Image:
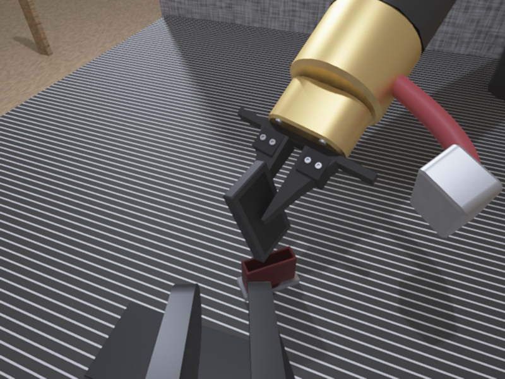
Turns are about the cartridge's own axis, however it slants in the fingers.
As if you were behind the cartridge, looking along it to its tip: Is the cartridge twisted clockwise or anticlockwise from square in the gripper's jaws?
anticlockwise

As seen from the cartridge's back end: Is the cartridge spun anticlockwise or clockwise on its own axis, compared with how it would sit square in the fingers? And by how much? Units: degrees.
anticlockwise, 3°

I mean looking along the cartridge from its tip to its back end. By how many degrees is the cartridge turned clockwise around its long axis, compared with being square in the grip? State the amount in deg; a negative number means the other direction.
3
